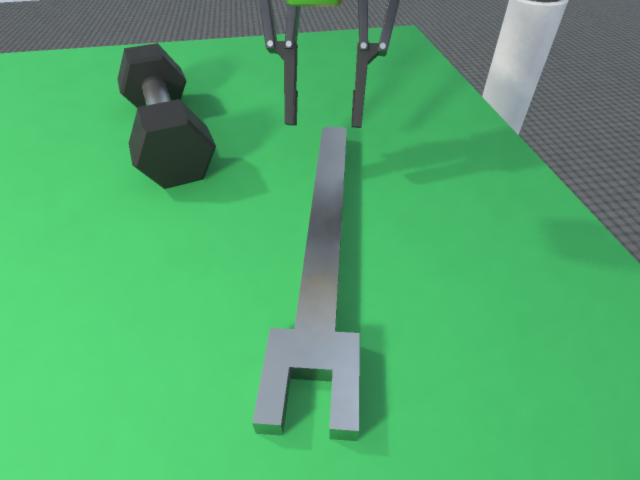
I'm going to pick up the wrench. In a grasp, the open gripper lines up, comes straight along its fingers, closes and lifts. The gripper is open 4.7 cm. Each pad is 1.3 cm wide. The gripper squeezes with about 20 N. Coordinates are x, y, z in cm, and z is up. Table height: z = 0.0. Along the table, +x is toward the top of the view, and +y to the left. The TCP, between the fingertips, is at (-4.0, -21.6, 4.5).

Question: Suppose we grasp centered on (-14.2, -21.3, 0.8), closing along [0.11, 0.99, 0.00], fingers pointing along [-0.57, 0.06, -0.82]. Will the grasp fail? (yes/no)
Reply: no
